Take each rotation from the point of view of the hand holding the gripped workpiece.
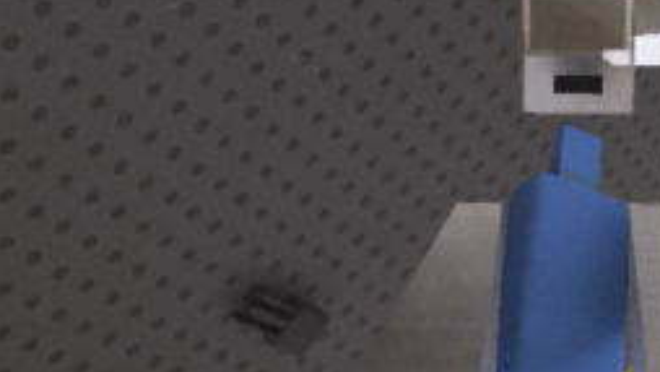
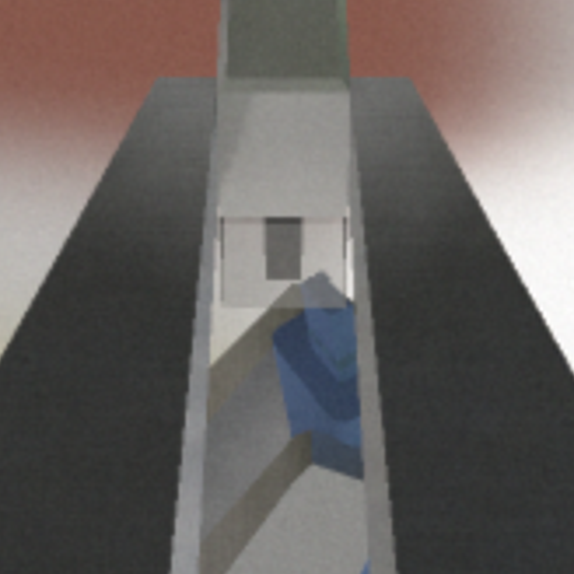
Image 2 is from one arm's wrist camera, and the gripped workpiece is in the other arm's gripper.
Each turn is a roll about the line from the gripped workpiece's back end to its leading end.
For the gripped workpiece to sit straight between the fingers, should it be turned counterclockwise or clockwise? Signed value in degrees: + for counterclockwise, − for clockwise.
31
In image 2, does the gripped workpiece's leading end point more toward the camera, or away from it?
toward
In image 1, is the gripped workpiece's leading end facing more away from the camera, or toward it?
away
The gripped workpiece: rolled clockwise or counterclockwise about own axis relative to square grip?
clockwise
